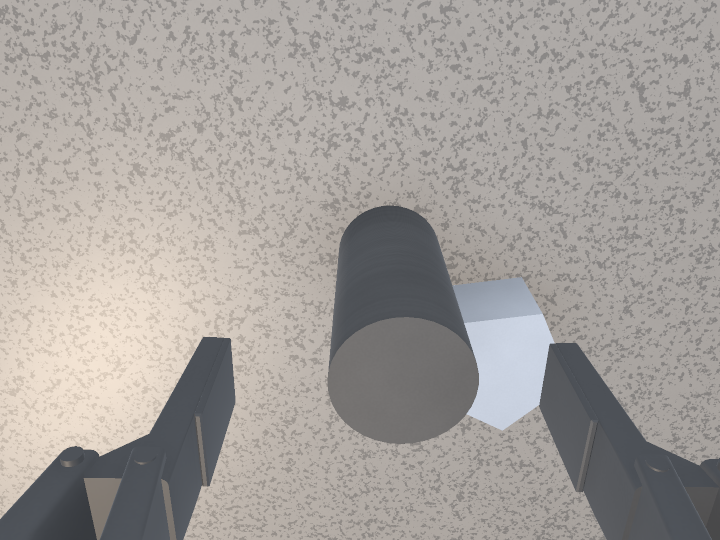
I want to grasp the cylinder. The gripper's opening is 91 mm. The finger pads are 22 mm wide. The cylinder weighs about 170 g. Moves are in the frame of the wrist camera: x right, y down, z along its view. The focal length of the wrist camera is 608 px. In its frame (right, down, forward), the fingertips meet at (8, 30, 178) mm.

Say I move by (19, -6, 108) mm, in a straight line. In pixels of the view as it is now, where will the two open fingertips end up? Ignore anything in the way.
(322, 319) and (515, 323)

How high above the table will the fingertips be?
13 mm

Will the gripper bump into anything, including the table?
Yes
